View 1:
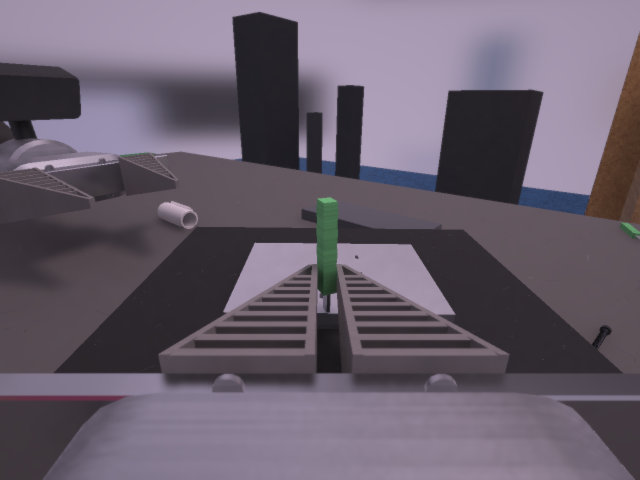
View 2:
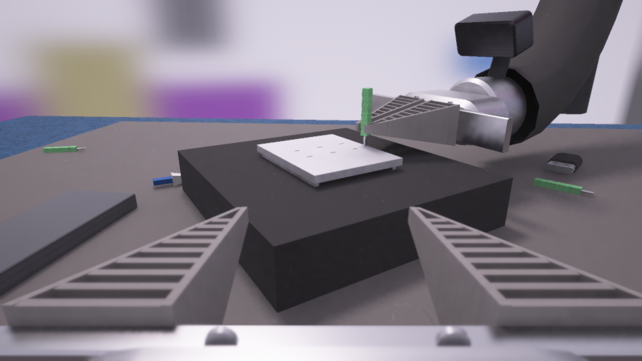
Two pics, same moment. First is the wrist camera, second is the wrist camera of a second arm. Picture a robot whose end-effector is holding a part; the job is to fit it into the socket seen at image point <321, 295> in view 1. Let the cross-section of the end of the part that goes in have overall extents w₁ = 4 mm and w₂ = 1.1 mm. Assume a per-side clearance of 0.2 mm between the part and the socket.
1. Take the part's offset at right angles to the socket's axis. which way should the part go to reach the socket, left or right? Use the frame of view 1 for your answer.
left
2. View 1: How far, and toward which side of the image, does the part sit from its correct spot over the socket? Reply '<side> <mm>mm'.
right 1.9mm
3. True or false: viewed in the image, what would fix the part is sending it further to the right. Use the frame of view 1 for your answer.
False
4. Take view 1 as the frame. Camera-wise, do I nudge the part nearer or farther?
farther
